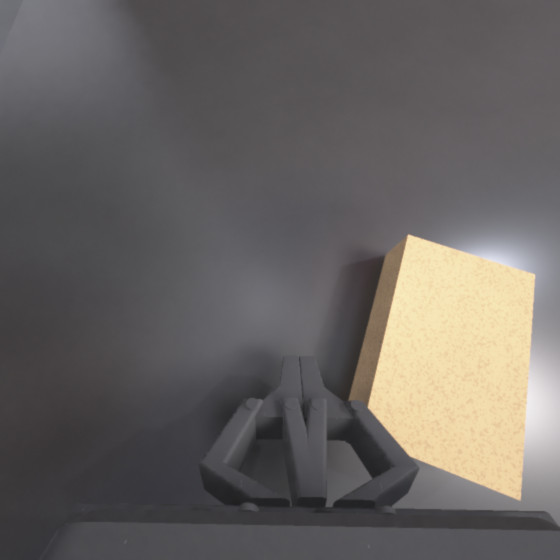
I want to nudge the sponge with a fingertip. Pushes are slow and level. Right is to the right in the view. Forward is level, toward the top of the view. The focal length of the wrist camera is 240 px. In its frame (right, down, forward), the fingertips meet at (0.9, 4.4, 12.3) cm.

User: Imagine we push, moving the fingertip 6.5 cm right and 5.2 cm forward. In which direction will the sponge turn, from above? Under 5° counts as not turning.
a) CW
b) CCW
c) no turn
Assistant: a

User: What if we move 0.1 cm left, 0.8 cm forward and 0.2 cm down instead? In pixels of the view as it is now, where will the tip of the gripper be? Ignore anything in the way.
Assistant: (295, 350)

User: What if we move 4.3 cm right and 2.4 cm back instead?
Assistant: (387, 418)

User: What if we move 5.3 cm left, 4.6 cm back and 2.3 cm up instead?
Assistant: (160, 502)
